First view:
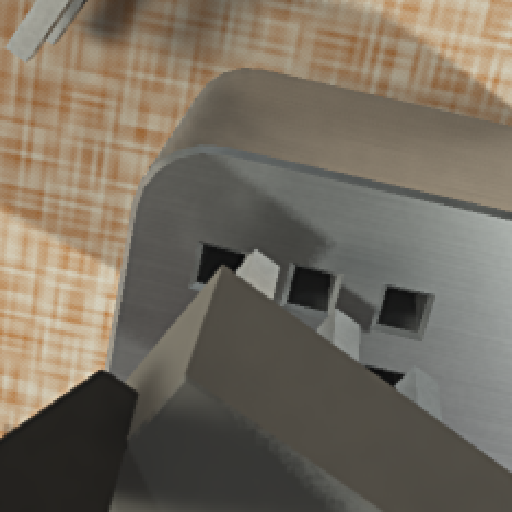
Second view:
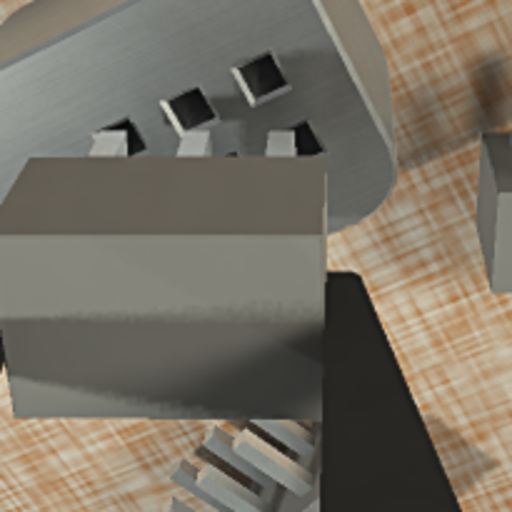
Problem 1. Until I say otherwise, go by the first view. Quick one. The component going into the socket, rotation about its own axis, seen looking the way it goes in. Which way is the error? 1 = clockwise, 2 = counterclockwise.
1

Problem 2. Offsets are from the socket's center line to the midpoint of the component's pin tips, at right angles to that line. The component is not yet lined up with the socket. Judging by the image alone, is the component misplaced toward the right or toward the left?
Toward the right

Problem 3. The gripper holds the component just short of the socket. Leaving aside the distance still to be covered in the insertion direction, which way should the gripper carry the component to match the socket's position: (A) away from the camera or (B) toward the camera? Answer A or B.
A

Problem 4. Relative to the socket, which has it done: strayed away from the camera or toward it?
toward

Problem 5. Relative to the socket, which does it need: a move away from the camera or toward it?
away
